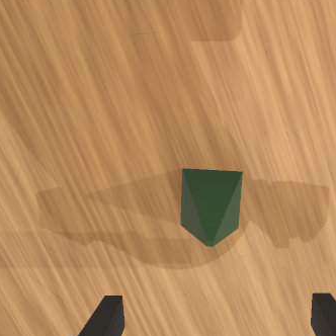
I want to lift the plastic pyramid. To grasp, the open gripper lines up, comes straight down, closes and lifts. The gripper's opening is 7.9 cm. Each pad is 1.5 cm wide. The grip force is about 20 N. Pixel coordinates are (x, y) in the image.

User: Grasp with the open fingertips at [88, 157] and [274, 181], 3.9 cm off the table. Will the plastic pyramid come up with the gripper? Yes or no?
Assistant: No
